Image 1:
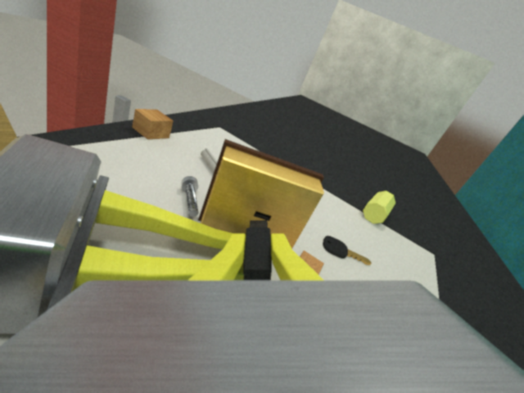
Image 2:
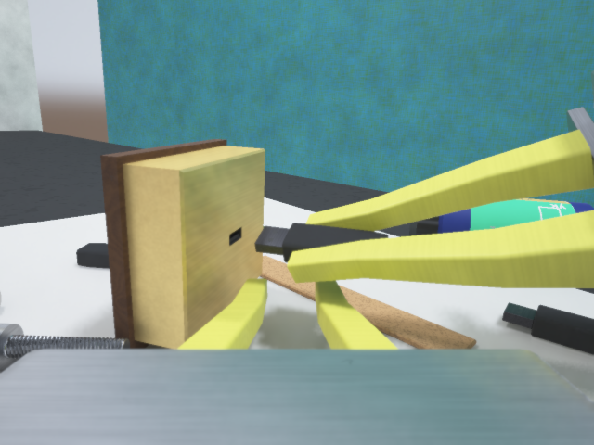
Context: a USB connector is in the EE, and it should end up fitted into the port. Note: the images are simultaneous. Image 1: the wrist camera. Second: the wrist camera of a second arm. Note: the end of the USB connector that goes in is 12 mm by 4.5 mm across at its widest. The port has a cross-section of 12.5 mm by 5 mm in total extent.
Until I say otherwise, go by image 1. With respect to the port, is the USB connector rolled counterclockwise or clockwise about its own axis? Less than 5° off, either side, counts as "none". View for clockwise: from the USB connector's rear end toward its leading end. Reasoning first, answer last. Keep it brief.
Across its leading end, its midline runs from (249, 222) to (267, 222)
Matched to the port, that would run from (250, 220) to (266, 225)
So it's rolled about 21° counterclockwise
=> counterclockwise
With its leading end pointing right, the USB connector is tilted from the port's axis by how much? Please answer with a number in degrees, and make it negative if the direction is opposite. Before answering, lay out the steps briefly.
Leading end at (258, 222)
30 mm back along its center line: (257, 251)
If it were straight, that would be at (258, 252)
The difference has a component of 0.3 px left
At about 1.68 px/mm, that's 0.3 / 1.68 = 0.2 mm
Its rear end leans asin(0.2 / 30) = 0° that way
=> 0
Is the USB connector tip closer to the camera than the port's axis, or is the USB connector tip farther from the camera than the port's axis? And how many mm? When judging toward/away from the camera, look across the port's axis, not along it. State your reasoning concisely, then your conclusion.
Image 1: leading end at (258, 222), port at (262, 216)
Image 2: leading end at (260, 238), port at (235, 236)
Let g be the gap along the axis, d the offset away from image 1's camera, and s the offset to the right in image 1
s ≈ -2.7 mm
In image 1 it looks 4.5 mm out along the axis: 0.56 g + 0.83 d + 0.01 s = 4.5
In image 2 it looks 9.7 mm out along the axis: 0.92 g + 0.25 d + 0.3 s = 9.7
Solving: g = 12.2 mm, d = -2.8 mm
=> closer, 2.8 mm
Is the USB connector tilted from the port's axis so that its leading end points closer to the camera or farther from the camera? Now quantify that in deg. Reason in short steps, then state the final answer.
If it were straight, the USB connector would be seen about 36° from end-on
It's seen about 35° from end-on
Its rear end leans 36 - 35 = 1° closer to the camera, so its leading end points farther from the camera
=> farther, 1°
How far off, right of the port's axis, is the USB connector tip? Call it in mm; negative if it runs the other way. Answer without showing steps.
-2.7
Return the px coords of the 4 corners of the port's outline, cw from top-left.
(255, 210), (271, 215), (269, 221), (253, 216)
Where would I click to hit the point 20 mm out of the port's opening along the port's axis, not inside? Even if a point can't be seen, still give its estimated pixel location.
(262, 232)
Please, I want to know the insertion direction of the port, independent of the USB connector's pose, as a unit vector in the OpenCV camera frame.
[0.00, -0.50, 0.86]
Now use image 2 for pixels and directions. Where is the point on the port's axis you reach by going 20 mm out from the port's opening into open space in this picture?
(281, 242)
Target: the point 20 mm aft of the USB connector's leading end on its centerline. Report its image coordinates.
(308, 244)
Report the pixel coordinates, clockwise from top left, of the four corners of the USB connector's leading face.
(264, 225), (266, 233), (255, 252), (254, 243)
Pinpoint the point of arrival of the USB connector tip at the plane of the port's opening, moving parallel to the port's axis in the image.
(232, 234)
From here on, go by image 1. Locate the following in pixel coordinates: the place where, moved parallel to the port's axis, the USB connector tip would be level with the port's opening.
(258, 212)
